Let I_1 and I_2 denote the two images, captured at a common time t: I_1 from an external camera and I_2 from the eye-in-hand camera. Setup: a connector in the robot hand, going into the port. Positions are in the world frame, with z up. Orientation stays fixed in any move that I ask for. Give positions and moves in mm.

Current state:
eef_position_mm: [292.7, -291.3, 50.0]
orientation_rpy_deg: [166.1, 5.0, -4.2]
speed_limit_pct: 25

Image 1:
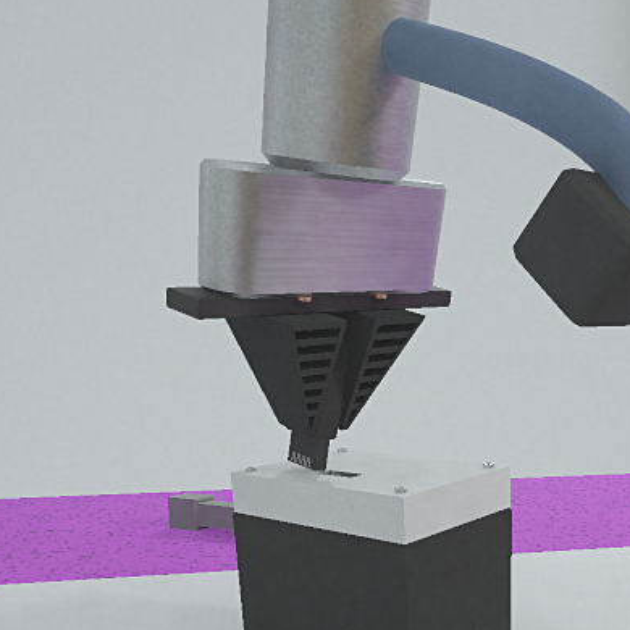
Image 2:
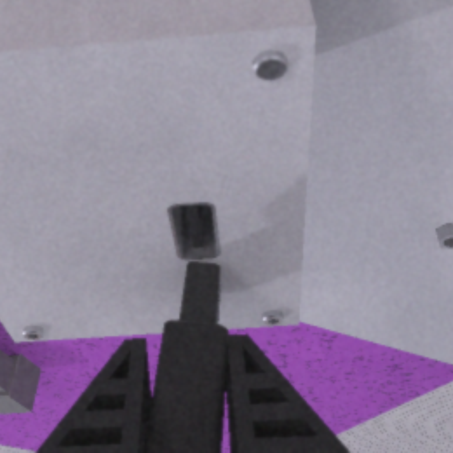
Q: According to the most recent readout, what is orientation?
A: [166.1, 5.0, -4.2]
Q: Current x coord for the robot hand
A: 292.7 mm
